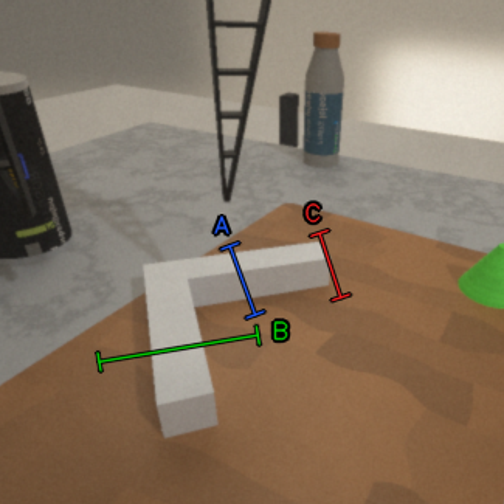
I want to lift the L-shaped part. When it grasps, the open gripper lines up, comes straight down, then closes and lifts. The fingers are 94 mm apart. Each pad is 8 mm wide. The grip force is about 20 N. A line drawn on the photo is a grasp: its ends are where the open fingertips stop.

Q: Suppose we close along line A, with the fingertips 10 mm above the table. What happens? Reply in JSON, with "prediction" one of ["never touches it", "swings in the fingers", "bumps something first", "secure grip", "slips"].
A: {"prediction": "secure grip"}
